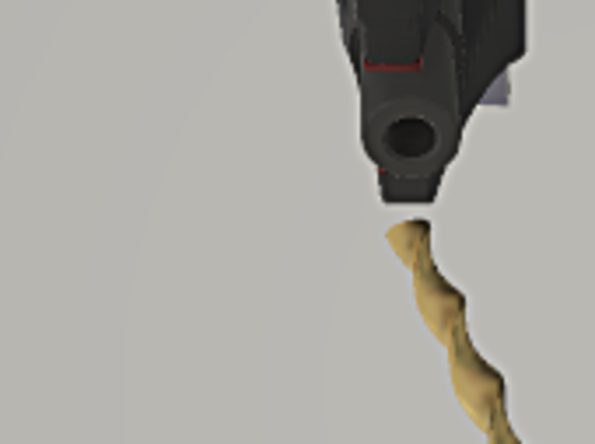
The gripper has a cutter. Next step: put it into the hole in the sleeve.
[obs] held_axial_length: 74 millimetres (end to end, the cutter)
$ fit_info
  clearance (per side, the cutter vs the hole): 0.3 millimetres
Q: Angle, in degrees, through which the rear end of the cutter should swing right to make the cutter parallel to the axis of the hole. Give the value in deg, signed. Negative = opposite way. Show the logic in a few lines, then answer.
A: Leading end at (407, 228)
30 mm back along its center line: (486, 401)
If it were straight, that would be at (415, 410)
The difference has a component of 71.5 px right
At about 9.63 px/mm, that's 71.5 / 9.63 = 7.4 mm
Its rear end leans asin(7.4 / 30) = 14° that way, so its leading end points left
So: -14
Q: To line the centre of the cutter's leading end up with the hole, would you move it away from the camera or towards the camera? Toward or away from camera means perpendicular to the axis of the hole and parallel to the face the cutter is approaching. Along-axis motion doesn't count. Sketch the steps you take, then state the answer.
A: Leading end at (407, 228), hole at (411, 140)
Gap along the axis ≈ 10.0 mm
Pushed straight in, it lands at (405, 177)
Its miss has a component of 37.3 px away from the camera
Scale that way ≈ 6.63 px/mm
Offset = 37.3 / 6.63 = 5.6 mm
So: towards
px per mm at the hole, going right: 8.4
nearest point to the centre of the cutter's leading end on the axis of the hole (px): (414, 190)
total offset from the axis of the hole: 5.7 mm
